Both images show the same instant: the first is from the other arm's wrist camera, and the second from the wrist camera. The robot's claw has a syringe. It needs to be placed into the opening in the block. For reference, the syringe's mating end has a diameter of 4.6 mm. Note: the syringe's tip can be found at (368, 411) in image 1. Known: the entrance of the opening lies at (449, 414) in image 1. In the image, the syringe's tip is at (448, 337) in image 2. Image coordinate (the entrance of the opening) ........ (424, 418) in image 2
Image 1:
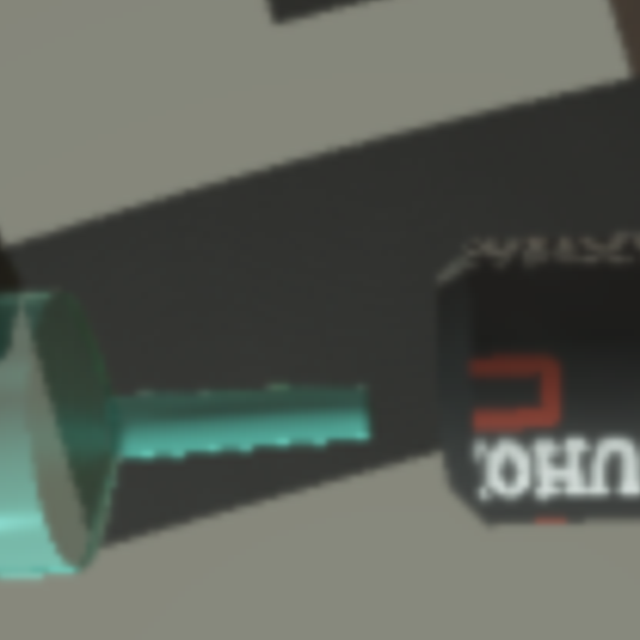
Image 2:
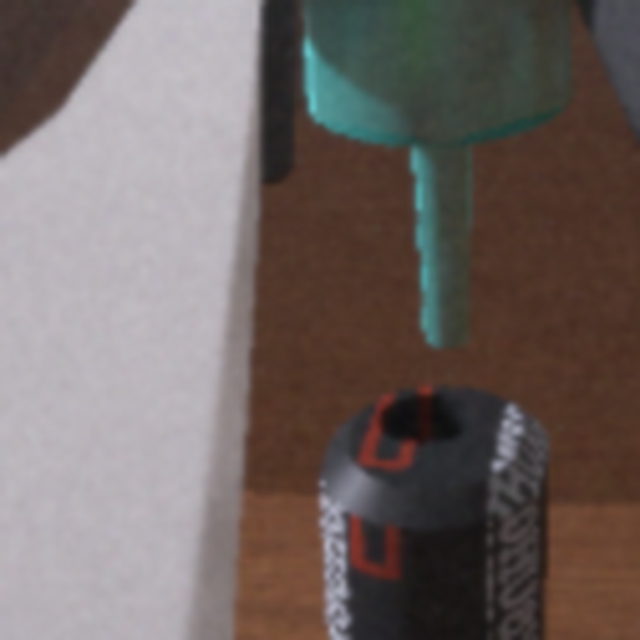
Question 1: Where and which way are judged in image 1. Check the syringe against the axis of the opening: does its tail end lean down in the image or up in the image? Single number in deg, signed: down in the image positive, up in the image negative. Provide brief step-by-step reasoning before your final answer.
Leading end at (368, 411)
20 mm back along its center line: (89, 429)
If it were straight, that would be at (88, 429)
The difference has a component of 0.1 px up in the image
At about 13.8 px/mm, that's 0.1 / 13.8 = 0.0 mm
Its tail end leans asin(0.0 / 20) = 0° that way
=> 0

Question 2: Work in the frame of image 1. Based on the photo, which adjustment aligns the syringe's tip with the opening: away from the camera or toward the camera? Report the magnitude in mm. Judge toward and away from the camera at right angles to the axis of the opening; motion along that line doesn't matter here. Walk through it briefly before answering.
Image 1: leading end at (368, 411), opening at (449, 414)
Image 2: leading end at (448, 337), opening at (424, 418)
Let g be the gap along the axis, d the offset away from image 1's camera, and s the offset downward in image 1
s ≈ -0.5 mm
In image 1 it looks 5.6 mm out along the axis: 1.0 g - 0.07 d = 5.6
In image 2 it looks 6.7 mm out along the axis: 0.85 g + 0.48 d + 0.23 s = 6.7
Solving: g = 5.9 mm, d = 3.8 mm
=> toward, 3.8 mm
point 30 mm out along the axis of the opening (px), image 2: (411, 77)
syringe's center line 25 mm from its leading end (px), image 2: (438, 50)
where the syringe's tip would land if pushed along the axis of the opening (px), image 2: (449, 397)
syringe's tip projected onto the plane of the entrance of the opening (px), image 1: (452, 407)
